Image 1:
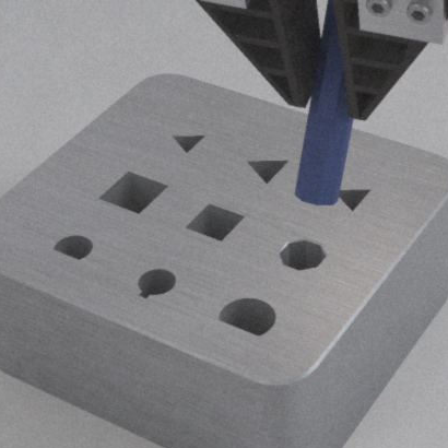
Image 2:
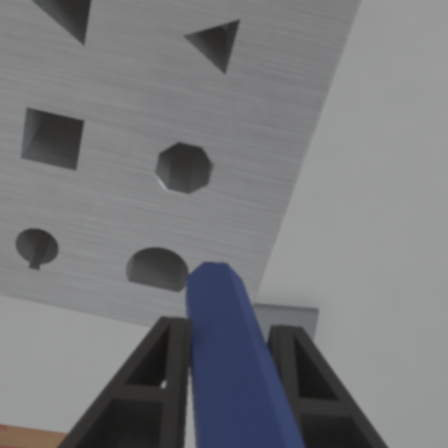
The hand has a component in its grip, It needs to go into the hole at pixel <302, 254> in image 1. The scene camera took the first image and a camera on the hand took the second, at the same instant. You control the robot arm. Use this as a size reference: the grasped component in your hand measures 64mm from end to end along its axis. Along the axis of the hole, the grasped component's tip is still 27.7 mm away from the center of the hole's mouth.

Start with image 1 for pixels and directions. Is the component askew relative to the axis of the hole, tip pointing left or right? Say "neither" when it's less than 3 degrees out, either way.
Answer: left

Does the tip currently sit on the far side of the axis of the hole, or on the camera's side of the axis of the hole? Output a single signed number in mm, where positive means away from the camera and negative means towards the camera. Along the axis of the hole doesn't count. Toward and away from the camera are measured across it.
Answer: -10.9

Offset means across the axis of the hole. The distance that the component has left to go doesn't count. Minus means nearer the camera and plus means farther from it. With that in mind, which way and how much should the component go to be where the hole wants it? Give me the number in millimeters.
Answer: +10.9 mm

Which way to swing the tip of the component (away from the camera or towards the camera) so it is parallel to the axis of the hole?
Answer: away
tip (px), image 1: (316, 197)
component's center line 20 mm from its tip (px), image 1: (330, 118)
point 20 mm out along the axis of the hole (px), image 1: (300, 195)
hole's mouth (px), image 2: (183, 169)
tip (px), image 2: (213, 289)
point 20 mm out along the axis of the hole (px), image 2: (176, 221)
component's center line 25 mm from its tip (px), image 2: (224, 341)
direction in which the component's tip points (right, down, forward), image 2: [-0.01, -0.14, 0.99]
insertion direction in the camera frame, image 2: [0.08, -0.49, 0.87]
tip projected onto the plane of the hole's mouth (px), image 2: (217, 208)
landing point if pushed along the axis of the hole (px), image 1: (317, 281)

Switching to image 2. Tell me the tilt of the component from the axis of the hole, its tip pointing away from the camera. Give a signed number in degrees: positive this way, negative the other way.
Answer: 21
